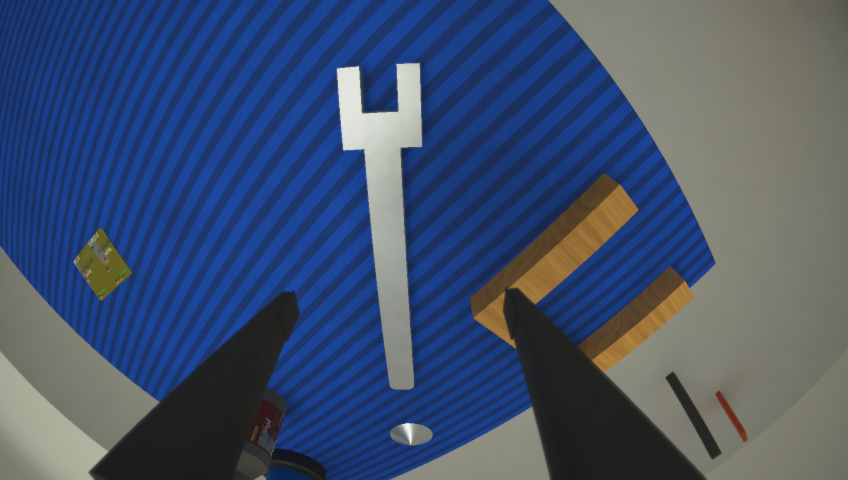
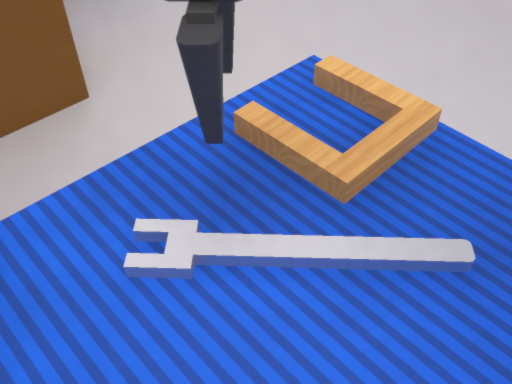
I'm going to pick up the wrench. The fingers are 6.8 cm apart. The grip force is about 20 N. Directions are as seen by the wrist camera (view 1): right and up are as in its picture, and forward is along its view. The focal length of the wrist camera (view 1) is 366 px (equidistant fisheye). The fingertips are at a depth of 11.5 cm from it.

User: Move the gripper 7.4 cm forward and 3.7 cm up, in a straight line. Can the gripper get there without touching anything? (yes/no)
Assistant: yes

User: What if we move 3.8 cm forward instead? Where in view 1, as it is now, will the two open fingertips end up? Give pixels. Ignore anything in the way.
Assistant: (326, 287) and (484, 284)

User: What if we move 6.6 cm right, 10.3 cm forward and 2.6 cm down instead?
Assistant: (462, 316) and (567, 311)

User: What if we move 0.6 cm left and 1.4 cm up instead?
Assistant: (278, 259) and (484, 255)

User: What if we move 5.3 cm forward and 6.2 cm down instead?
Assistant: (340, 402) and (475, 402)
